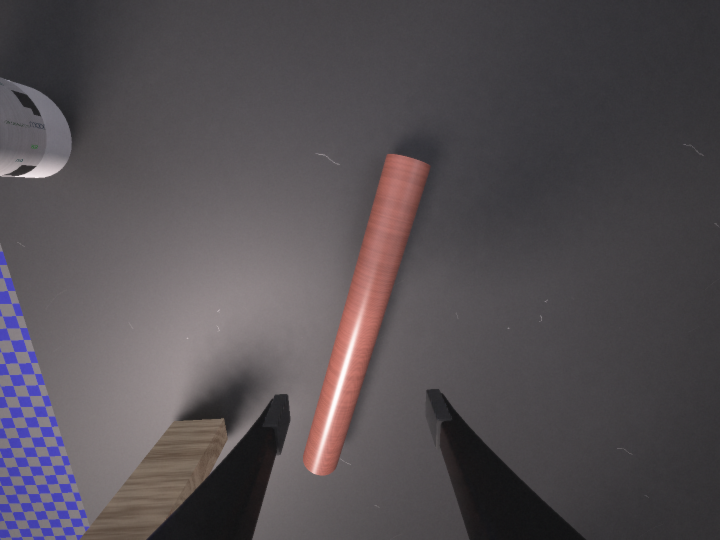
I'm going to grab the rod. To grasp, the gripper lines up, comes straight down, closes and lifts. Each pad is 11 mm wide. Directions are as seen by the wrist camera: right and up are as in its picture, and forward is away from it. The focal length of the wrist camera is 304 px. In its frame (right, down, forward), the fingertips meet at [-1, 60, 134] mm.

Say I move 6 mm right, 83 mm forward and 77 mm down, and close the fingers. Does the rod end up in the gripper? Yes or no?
No
